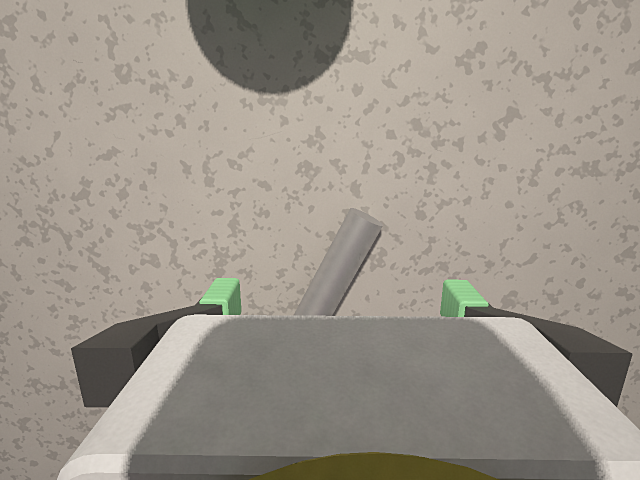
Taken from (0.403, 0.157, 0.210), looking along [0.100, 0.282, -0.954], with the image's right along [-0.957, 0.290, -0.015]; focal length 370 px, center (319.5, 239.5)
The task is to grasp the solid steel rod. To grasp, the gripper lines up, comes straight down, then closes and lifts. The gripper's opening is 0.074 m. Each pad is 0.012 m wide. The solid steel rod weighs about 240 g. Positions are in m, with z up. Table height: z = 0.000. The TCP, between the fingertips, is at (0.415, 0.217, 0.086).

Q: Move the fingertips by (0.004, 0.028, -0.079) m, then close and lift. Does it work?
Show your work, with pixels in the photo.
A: Open fingertips: (280, 280) and (404, 281)
Their height above the table: 0.007 m
Way in: clear.
The fingers overlap it by 0.013 m from their tips.
Width at the pads: 0.026 m
Once gripped, the pads press on it about 5° from head-on.
Weight: about 240 g
Center of mass: (328, 285), 0.002 m horizontally from the middle of where it's gripped
The pads can hold that.
Answer: Yes.

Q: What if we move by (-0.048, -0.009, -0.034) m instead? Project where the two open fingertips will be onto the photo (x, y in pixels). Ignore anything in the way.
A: (352, 215) and (522, 216)

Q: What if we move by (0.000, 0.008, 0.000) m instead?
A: (248, 313) and (445, 315)

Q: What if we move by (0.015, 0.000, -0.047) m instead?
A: (233, 261) and (382, 262)
